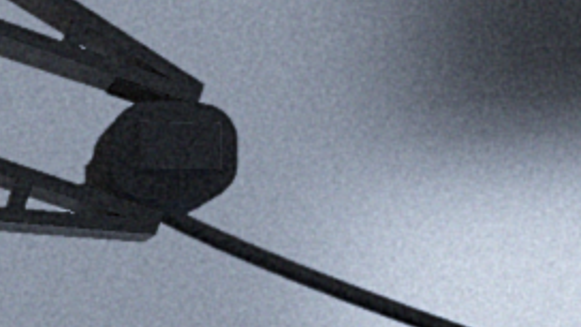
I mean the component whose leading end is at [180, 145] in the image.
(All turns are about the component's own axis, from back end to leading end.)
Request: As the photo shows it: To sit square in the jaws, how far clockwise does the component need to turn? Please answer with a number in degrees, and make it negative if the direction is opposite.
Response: +18
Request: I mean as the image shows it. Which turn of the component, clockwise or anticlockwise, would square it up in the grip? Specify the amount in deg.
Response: 18° clockwise
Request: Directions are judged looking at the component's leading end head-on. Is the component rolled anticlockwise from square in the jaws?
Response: Yes
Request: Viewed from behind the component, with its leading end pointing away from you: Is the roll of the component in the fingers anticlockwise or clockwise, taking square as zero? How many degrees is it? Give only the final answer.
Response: 18° clockwise
